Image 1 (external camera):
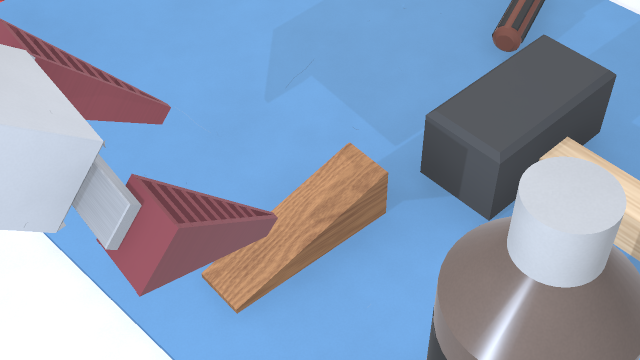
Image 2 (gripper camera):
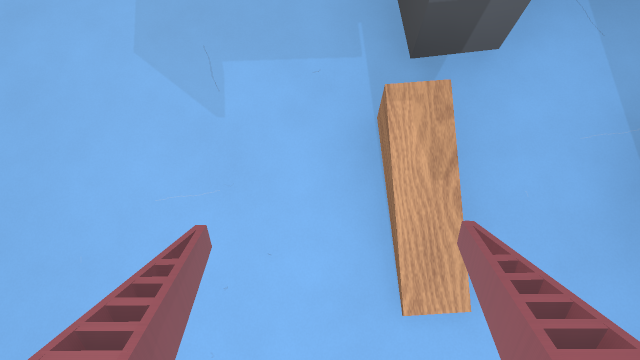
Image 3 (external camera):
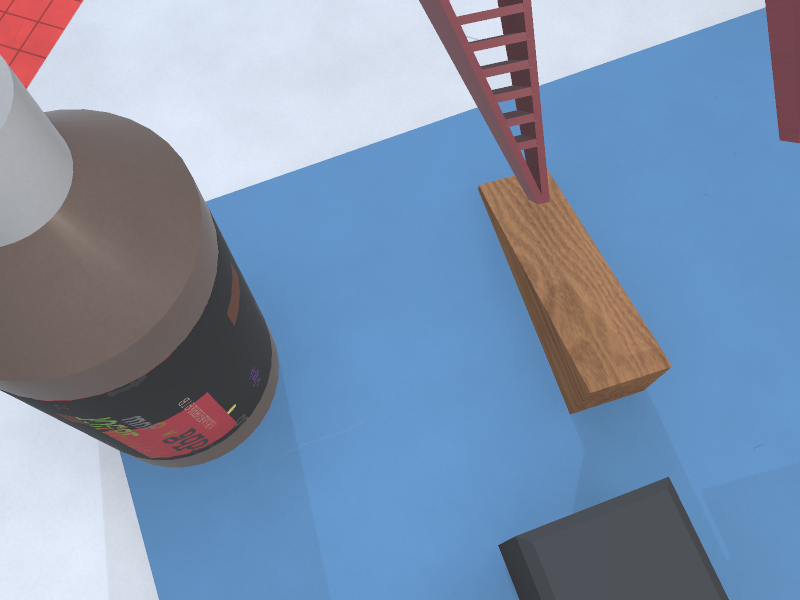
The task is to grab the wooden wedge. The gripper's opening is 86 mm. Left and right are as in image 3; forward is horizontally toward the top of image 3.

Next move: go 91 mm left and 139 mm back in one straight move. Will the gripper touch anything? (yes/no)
yes
